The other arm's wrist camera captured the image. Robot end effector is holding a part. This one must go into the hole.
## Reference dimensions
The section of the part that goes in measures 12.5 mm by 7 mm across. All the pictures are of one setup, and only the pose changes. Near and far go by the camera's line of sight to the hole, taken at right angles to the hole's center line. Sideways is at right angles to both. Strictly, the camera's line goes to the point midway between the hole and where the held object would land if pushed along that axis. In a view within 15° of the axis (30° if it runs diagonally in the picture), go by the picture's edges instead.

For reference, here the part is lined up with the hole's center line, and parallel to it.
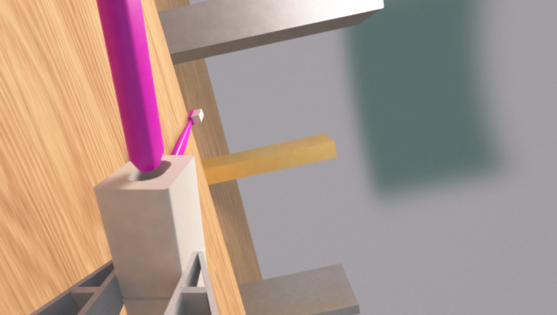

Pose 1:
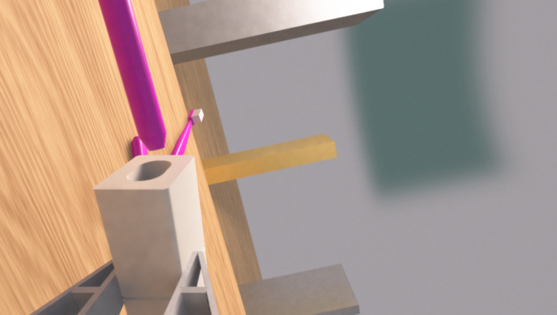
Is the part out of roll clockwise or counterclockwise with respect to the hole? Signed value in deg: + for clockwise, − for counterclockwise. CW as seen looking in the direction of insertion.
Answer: -27
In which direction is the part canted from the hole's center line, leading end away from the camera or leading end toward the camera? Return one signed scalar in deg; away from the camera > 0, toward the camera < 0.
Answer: -10
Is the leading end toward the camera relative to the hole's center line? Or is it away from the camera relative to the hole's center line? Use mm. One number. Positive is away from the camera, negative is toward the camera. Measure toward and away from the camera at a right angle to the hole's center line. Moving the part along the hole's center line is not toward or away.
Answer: -3
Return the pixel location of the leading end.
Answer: [156, 148]
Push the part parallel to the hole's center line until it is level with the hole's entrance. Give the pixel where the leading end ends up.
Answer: [160, 171]
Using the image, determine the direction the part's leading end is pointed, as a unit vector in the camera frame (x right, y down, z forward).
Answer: [0.17, 0.96, 0.24]

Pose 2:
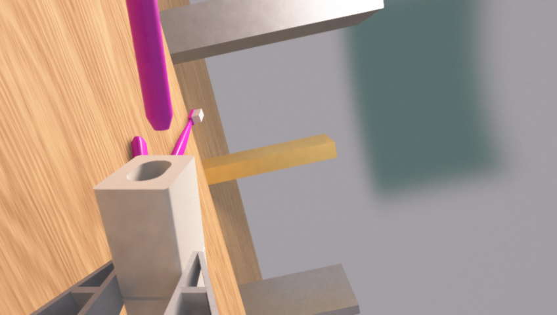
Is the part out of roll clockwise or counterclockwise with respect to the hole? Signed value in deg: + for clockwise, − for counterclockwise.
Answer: -23
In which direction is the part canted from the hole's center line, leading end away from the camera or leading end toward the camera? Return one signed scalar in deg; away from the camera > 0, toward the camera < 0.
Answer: 0
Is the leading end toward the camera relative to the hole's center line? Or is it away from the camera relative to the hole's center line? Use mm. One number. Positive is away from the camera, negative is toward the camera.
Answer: 1
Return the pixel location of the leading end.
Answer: [161, 127]
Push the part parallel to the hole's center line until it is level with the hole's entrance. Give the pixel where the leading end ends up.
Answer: [167, 165]
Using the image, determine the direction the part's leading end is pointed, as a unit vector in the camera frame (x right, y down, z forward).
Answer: [0.00, 0.93, 0.35]

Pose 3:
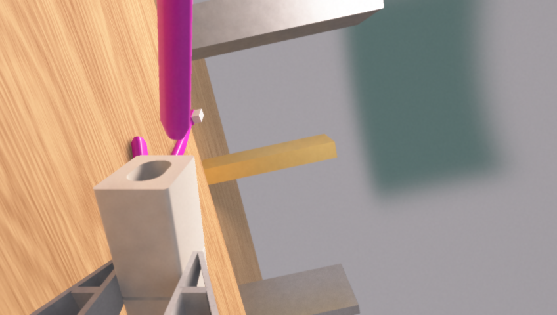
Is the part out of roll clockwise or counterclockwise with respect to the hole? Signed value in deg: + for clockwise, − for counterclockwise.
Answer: -34
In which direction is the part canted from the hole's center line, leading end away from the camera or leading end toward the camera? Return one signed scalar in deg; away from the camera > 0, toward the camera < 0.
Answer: 6
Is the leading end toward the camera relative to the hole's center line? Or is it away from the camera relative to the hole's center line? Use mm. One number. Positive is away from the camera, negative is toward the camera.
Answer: 2
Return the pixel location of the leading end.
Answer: [174, 135]
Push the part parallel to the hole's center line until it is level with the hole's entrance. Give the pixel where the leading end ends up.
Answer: [178, 163]
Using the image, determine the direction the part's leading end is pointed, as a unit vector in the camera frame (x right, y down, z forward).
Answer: [-0.14, 0.91, 0.39]

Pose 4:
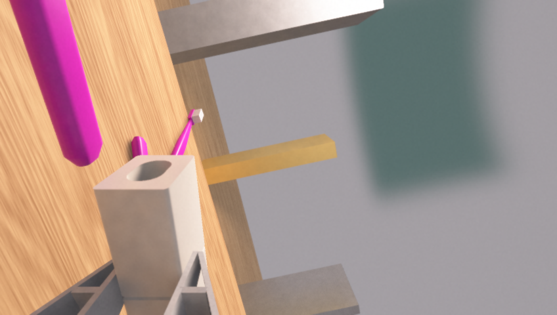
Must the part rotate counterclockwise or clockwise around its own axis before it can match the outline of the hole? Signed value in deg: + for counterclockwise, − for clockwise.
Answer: 0
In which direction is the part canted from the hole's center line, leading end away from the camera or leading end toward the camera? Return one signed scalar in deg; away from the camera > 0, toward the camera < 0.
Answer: 9
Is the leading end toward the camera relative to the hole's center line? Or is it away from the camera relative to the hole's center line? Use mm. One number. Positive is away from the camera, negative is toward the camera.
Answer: 14
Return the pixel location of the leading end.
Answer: [87, 160]
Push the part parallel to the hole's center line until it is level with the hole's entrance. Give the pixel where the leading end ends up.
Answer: [88, 164]
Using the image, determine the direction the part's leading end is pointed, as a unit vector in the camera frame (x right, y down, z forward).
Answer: [-0.07, 0.87, 0.48]
